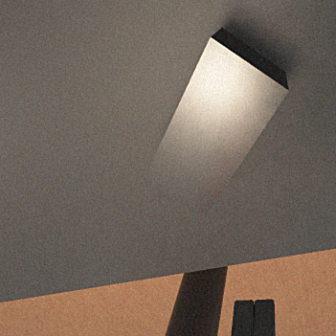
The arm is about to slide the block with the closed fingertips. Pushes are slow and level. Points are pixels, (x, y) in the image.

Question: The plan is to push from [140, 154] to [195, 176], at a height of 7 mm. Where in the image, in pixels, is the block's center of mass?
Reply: [213, 128]

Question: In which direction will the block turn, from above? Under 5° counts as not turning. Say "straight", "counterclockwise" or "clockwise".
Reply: counterclockwise
